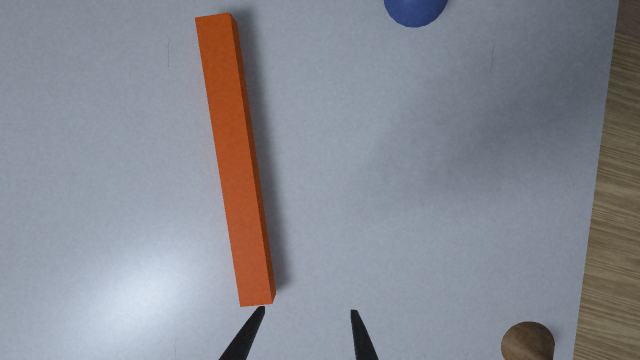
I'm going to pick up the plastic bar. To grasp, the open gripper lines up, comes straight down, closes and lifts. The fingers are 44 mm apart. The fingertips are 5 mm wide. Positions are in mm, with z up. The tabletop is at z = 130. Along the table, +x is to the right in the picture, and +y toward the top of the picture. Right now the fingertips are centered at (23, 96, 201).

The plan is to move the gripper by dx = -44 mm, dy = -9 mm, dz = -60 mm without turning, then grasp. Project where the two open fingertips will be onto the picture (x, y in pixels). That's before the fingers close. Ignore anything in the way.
(226, 274) and (284, 276)

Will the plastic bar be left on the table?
No

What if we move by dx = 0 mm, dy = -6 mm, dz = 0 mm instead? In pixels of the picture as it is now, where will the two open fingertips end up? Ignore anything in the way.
(265, 321) and (350, 324)

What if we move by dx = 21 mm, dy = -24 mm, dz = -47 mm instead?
(312, 305) and (376, 307)

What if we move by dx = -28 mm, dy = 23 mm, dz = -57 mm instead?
(244, 233) and (305, 235)

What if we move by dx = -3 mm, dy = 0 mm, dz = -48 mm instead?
(276, 270) and (340, 272)

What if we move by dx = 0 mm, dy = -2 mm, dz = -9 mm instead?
(269, 304) and (349, 307)

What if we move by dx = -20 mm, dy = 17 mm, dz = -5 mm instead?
(230, 274) and (312, 276)
